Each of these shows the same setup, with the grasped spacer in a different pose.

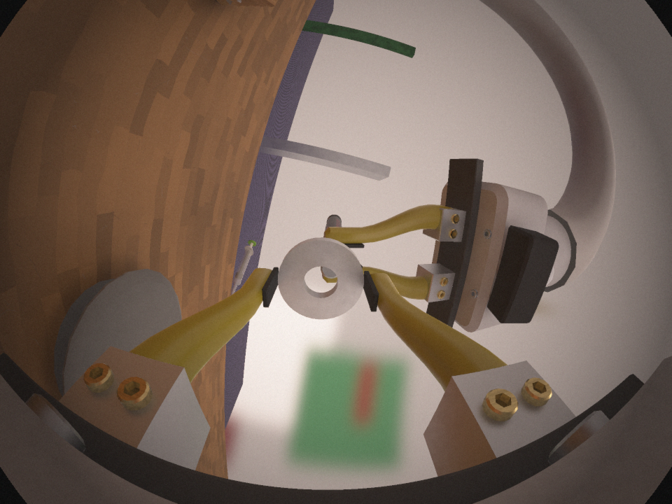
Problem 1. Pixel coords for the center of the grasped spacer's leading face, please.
[320, 277]
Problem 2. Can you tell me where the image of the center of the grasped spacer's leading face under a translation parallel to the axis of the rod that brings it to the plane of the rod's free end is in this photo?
[322, 268]

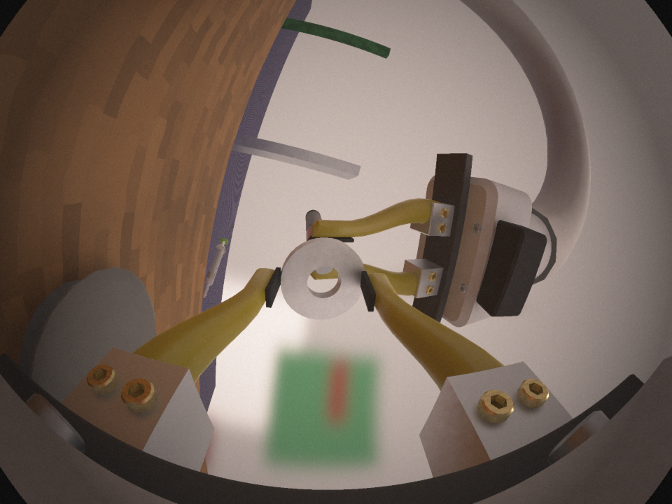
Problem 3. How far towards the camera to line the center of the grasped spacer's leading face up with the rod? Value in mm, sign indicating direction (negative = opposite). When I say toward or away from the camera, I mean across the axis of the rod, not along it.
+4
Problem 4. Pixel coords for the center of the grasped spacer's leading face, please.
[322, 277]
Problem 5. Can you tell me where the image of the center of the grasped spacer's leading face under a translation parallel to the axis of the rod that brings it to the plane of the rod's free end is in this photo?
[321, 274]

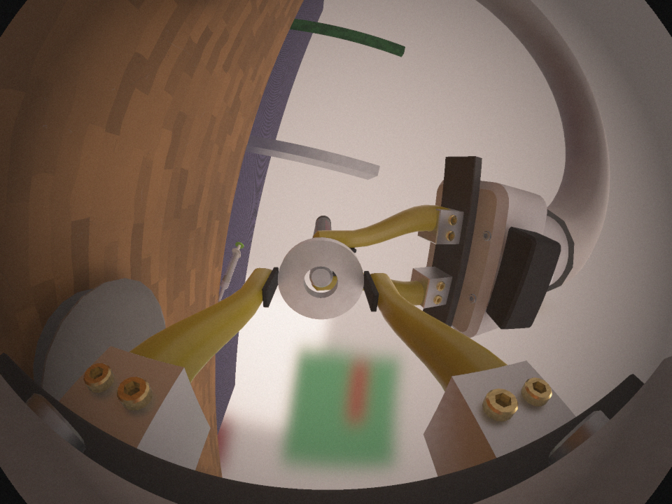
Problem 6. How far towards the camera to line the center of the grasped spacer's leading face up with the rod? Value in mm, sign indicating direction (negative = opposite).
0
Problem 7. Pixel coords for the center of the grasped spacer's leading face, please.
[320, 277]
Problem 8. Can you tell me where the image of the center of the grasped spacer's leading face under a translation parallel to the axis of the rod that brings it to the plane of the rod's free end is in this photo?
[321, 277]

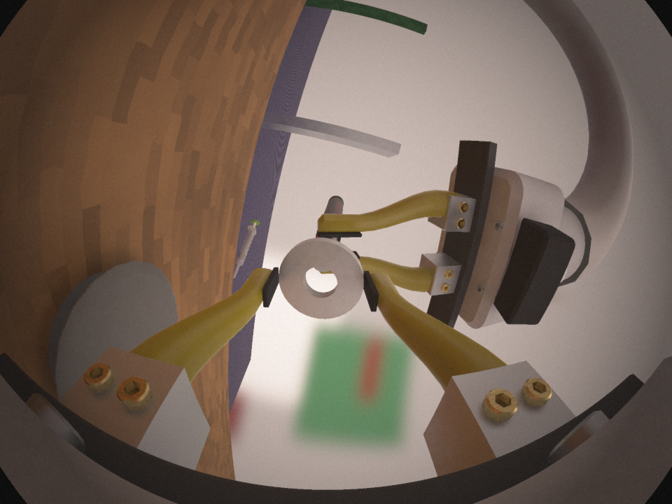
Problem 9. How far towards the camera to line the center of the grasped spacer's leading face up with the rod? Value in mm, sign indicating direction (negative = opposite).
+5
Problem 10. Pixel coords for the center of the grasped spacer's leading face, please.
[322, 277]
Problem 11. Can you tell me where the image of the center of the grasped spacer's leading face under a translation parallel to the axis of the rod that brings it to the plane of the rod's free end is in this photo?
[322, 274]

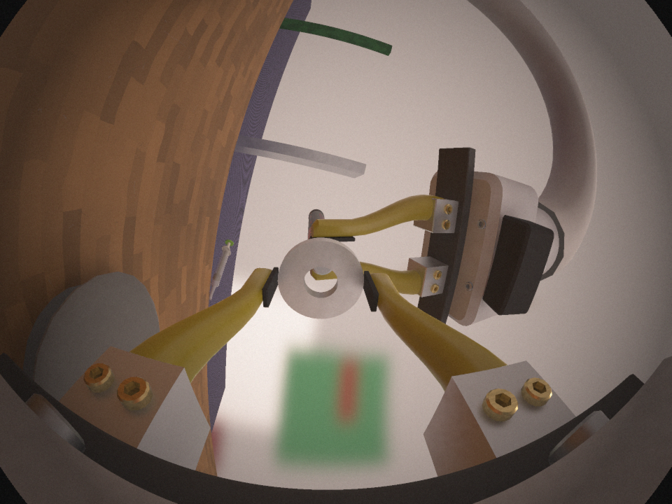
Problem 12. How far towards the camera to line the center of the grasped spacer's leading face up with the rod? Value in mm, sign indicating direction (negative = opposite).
+5
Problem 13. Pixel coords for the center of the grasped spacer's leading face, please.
[320, 277]
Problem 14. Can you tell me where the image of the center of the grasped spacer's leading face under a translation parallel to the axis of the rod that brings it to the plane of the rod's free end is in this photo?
[320, 276]

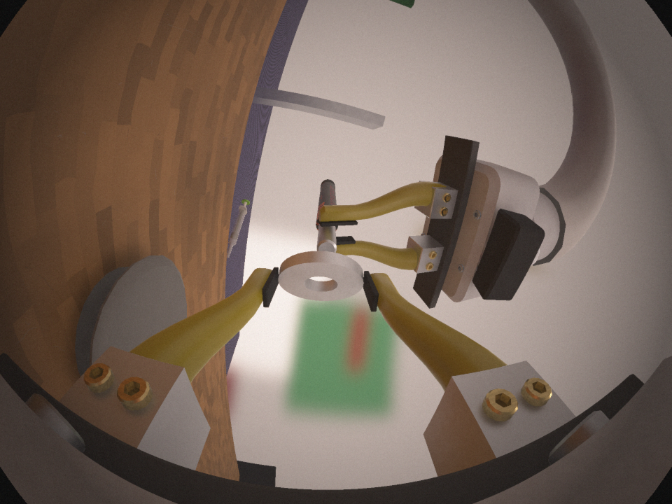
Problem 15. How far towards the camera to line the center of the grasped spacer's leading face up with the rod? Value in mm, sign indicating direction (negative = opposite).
0
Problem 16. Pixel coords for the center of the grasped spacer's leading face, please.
[321, 273]
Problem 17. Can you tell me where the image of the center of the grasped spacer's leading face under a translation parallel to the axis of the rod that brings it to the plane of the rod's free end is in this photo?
[322, 249]

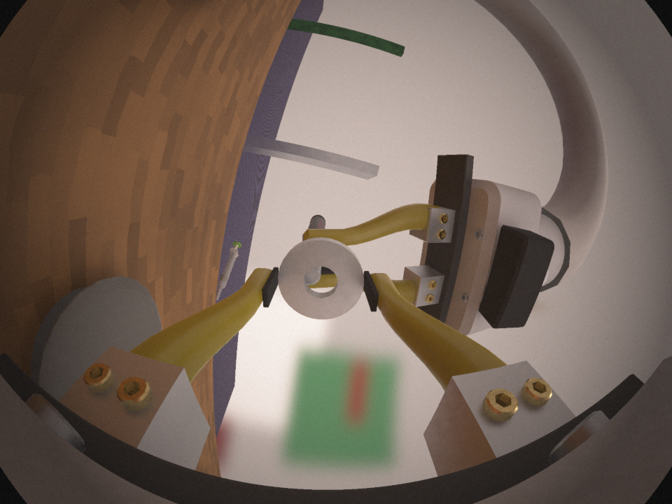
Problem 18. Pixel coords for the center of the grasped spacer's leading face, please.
[321, 277]
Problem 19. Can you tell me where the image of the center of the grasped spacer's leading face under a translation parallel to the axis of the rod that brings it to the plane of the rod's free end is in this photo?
[321, 276]

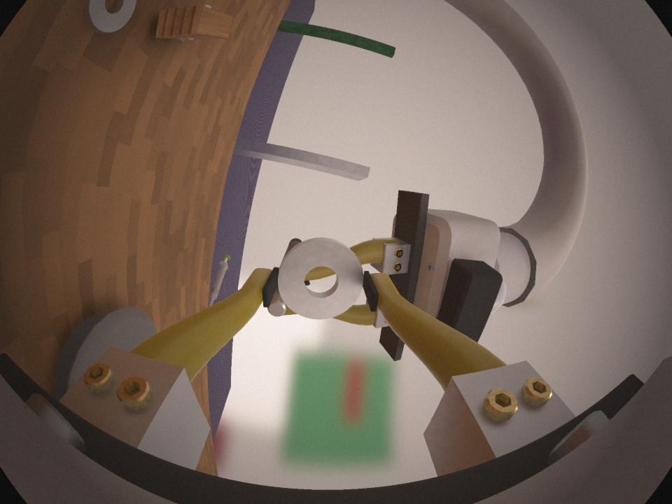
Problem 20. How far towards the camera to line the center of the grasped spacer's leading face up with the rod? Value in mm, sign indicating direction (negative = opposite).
-26
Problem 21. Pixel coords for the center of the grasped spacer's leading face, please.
[320, 277]
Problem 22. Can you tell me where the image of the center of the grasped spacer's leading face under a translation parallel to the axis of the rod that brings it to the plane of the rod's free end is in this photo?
[319, 264]
